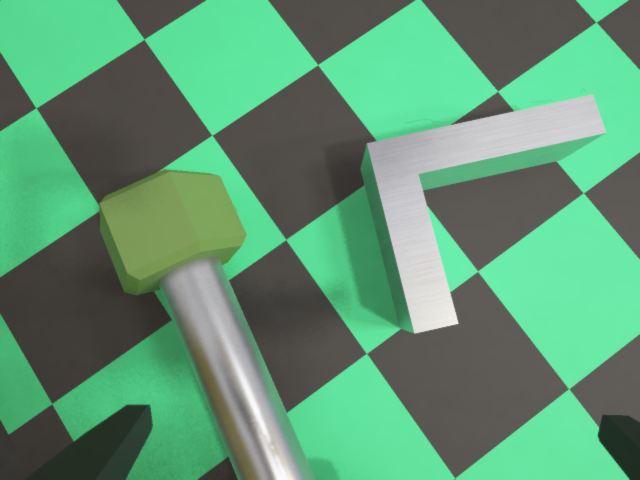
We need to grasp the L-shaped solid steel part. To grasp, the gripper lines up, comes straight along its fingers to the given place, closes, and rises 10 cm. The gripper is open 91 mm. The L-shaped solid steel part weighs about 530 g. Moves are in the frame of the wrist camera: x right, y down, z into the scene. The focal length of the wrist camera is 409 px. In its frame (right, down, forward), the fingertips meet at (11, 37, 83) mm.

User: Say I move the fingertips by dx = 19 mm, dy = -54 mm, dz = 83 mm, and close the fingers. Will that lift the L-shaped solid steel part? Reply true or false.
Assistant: true
